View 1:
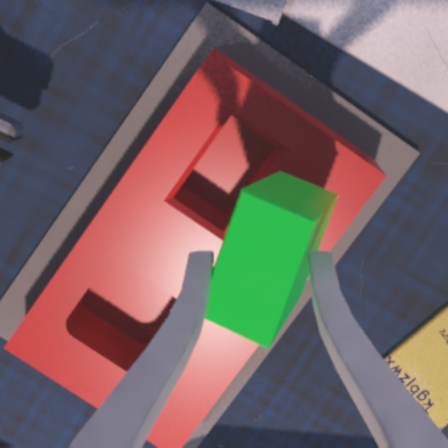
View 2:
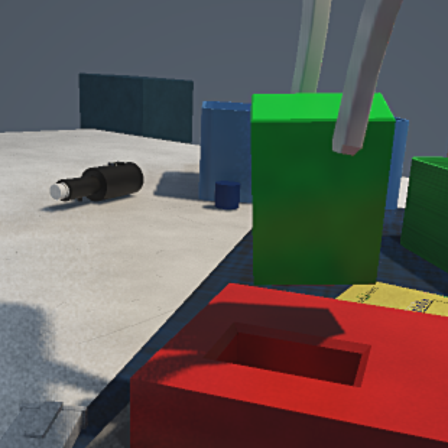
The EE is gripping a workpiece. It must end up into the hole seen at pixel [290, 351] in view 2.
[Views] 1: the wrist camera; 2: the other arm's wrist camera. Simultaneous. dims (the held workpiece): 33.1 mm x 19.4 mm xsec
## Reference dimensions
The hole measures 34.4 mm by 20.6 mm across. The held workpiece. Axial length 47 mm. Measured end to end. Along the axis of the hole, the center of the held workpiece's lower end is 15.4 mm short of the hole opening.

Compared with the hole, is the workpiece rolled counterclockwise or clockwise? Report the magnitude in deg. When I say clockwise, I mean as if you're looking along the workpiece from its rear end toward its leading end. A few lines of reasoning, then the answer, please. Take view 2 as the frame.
Across its leading end, its midline runs from (255,267) to (368,266)
Matched to the hole, that would run from (257,258) to (368,275)
So it's rolled about 16° counterclockwise
Answer: Counterclockwise, 16°

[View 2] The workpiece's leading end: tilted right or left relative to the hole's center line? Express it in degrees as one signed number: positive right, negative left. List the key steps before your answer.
Leading end at (312,266)
30 mm back along its center line: (316,168)
If it were straight, that would be at (322,160)
The difference has a component of 4.9 px left
At about 3.82 px/mm, that's 4.9 / 3.82 = 1.3 mm
Its rear end leans asin(1.3 / 30) = 2° that way, so its leading end points right
Answer: 2

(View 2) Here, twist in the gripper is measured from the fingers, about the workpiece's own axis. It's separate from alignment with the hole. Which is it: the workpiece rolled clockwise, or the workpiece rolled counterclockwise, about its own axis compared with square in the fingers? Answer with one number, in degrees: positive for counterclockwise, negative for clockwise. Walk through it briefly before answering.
Across its leading end, its midline runs from (255,267) to (368,266)
Square in the fingers, that would run from (259,278) to (362,255)
So it's rolled about 20° clockwise
Answer: -20

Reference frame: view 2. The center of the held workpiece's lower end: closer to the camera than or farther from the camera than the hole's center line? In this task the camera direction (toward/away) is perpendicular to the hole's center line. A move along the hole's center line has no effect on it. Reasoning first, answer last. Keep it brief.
View 2: leading end at (312,266), hole at (290,351)
View 1: leading end at (291,232), hole at (226,175)
Let g be the gap along the axis, d the offset away from view 2's camera, and s the offset to the right in view 2
s ≈ 3.6 mm
In view 2 it looks 24.4 mm out along the axis: 0.9 g + 0.43 d - 0.01 s = 24.4
In view 1 it looks 23.0 mm across the axis (right is positive): 0.97 d - 0.24 s = 23.0
Solving: g = 15.4 mm, d = 24.6 mm
Answer: Farther

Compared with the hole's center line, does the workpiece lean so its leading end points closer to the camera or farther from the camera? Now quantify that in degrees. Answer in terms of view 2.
Farther, 16°

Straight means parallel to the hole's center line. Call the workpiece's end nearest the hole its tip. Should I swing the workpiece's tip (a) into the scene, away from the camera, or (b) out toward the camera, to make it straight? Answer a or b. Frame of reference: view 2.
b
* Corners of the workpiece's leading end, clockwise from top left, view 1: (281,173), (336,195), (300,292), (247,268)
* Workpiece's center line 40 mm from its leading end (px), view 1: (261,262)
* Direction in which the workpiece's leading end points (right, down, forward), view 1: [0.23, 0.03, 0.97]
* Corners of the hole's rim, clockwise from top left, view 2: (238,325), (363,346), (353,382), (213,356)
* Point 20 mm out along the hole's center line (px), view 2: (297,276)
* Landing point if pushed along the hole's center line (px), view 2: (307,316)
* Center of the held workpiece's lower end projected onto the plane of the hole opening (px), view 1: (289,215)
